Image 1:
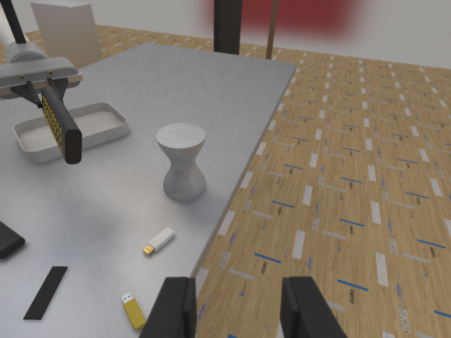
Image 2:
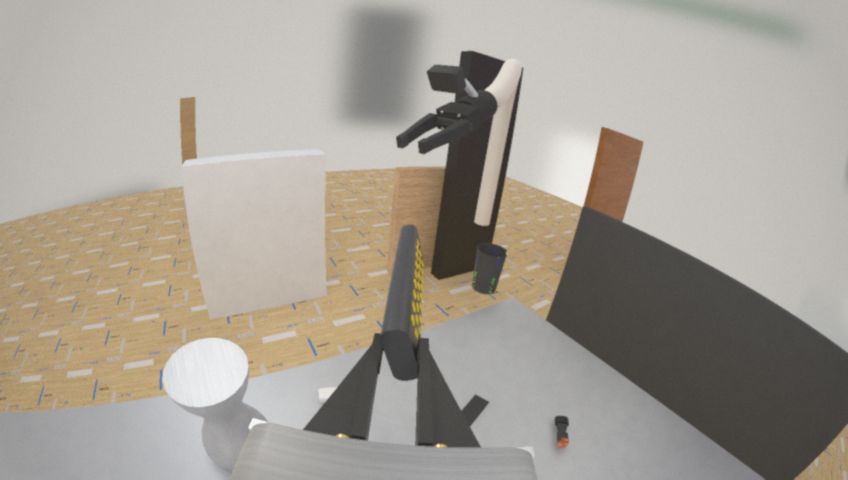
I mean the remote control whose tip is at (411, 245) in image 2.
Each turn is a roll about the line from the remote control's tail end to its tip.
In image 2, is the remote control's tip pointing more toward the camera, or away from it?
Away

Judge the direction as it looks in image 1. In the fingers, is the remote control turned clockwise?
Yes
